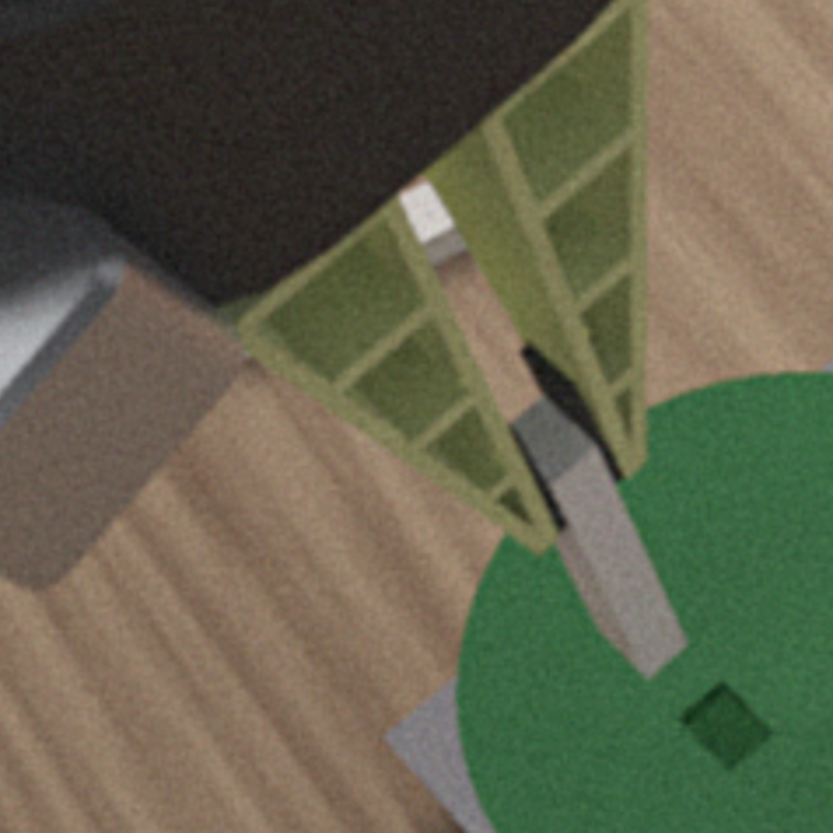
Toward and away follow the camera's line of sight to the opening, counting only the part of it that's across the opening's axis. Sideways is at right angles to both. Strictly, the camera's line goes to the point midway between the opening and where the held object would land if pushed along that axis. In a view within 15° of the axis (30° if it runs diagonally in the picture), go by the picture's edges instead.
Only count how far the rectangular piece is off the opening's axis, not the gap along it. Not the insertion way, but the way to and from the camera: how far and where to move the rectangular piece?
5 mm closer to the camera
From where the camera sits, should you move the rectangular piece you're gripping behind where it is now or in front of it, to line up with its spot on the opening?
In front
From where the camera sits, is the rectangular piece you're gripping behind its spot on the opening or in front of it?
Behind
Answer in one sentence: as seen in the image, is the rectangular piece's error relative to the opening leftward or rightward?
Its error is leftward.
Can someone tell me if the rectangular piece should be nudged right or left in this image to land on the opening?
It should be nudged right.
